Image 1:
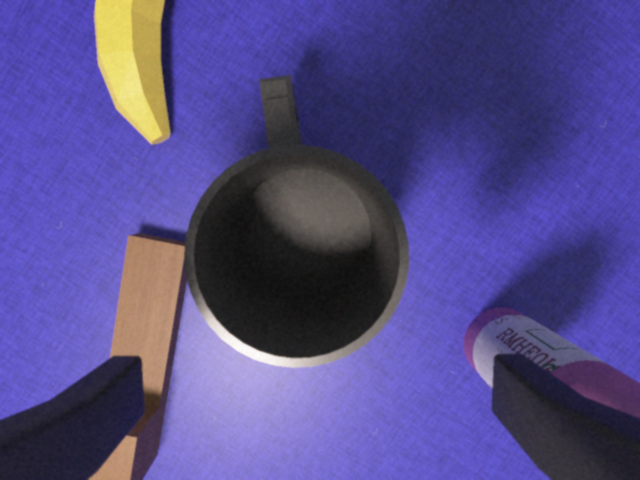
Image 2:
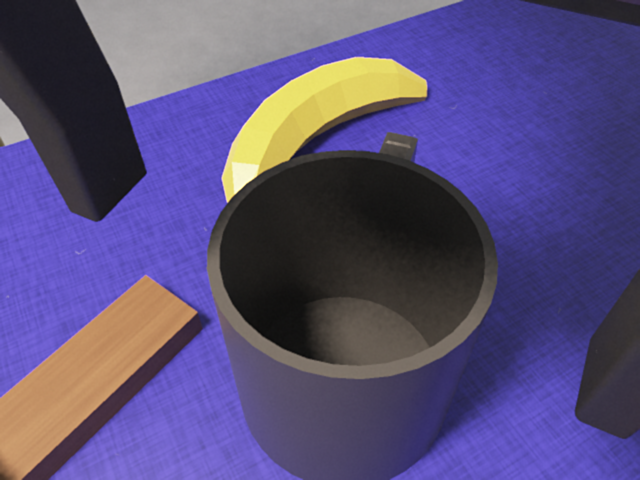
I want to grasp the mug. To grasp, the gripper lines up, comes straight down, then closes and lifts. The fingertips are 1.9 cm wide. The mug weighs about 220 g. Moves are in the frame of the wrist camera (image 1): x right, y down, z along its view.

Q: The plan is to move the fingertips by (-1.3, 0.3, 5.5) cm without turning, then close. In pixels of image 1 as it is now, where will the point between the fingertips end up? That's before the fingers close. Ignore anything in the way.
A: (289, 345)

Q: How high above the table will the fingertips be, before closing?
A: 6.2 cm

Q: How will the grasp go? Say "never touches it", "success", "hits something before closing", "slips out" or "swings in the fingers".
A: slips out

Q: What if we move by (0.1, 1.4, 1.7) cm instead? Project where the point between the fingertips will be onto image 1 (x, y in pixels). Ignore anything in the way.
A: (322, 408)

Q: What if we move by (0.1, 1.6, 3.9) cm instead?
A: (320, 391)

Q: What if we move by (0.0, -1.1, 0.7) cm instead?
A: (318, 343)

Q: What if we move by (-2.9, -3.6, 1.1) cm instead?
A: (228, 261)

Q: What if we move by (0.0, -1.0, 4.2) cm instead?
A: (318, 322)

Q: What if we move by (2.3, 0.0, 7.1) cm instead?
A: (367, 331)

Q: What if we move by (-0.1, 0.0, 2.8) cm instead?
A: (317, 357)

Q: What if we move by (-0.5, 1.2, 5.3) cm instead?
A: (308, 368)
